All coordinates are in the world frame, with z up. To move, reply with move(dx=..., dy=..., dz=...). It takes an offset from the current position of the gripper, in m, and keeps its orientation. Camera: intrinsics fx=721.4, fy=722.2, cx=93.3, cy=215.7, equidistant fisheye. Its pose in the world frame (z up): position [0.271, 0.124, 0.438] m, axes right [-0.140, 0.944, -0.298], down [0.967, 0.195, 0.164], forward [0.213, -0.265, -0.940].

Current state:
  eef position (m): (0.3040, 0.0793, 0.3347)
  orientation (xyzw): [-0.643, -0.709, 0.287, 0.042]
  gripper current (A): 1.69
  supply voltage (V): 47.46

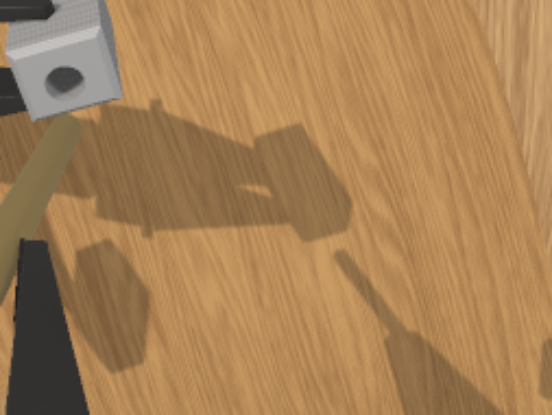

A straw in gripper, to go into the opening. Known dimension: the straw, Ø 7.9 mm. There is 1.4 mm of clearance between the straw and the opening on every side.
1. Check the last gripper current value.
1.69 A
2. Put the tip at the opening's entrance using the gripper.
move(dx=-0.0107, dy=-0.0053, dz=-0.0094)
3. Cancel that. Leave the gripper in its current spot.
move(dx=0.0000, dy=0.0000, dz=0.0000)
